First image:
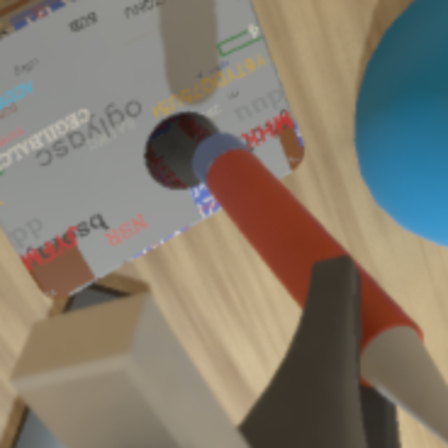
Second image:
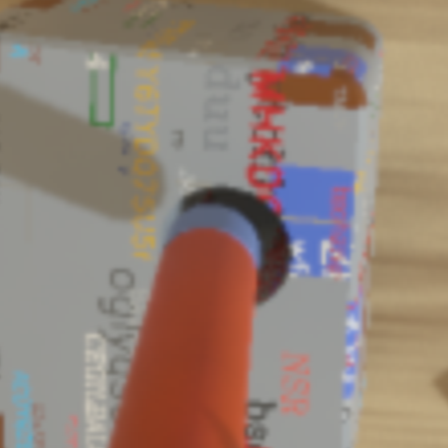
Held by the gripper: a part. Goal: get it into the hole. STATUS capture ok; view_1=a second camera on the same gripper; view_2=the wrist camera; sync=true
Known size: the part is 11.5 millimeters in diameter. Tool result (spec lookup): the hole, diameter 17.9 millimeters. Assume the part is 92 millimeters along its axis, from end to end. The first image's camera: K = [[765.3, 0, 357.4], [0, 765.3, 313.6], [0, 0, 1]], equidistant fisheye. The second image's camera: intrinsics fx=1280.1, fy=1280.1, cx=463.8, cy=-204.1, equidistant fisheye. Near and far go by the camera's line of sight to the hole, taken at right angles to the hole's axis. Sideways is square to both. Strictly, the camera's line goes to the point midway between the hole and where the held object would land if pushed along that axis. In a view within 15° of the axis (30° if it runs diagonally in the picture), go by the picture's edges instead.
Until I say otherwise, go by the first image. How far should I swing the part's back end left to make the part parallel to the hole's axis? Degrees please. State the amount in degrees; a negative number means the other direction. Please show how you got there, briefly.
Leading end at [217, 156]
50 mm back along its center line: [331, 288]
If it were straight, that would be at [325, 258]
The difference has a component of 6.5 px right
At about 6.07 px/mm, that's 6.5 / 6.07 = 1.1 mm
Its back end leans asin(1.1 / 50) = 1° that way, so its leading end points left
=> +1
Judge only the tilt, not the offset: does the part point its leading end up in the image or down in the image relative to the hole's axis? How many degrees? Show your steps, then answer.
Leading end at [217, 156]
50 mm back along its center line: [331, 288]
If it were straight, that would be at [325, 258]
The difference has a component of 32.9 px down in the image
At about 5.72 px/mm, that's 32.9 / 5.72 = 5.8 mm
Its back end leans asin(5.8 / 50) = 7° that way, so its leading end points up in the image
=> Up, 7°
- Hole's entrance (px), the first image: [184, 151]
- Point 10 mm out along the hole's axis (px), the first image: [198, 165]
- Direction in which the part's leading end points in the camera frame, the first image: [-0.49, -0.56, 0.67]
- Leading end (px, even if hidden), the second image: [212, 245]
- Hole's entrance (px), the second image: [225, 249]
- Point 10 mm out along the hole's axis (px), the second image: [211, 276]
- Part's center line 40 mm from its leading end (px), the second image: [185, 394]
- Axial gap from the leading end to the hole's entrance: 10.5 mm
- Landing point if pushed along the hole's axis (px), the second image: [226, 219]
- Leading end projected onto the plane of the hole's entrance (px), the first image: [202, 142]
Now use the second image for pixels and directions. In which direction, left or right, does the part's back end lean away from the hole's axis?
Right
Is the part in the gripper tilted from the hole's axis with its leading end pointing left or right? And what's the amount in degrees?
Left, 6°
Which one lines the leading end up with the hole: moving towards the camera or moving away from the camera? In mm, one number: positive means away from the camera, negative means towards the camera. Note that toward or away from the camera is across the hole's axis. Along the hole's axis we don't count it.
+4.0
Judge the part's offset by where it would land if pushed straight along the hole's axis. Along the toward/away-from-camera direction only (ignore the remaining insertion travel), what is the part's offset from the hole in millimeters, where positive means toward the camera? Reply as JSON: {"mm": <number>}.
{"mm": 4.0}
